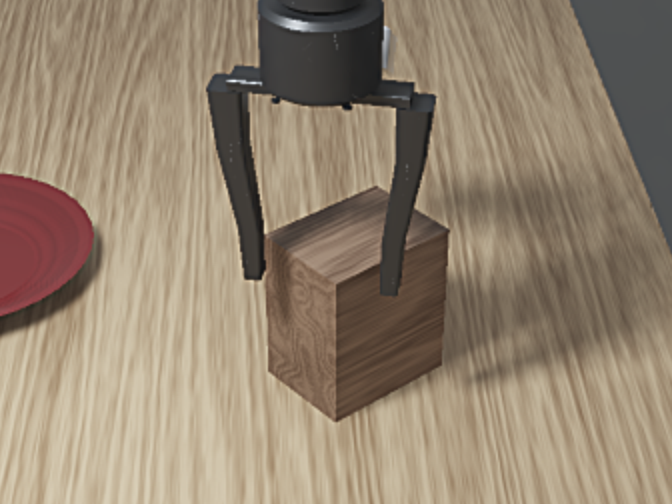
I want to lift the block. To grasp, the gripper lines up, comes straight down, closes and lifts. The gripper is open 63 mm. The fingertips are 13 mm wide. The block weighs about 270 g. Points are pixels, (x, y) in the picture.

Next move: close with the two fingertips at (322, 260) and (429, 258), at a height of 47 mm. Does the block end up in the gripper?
No
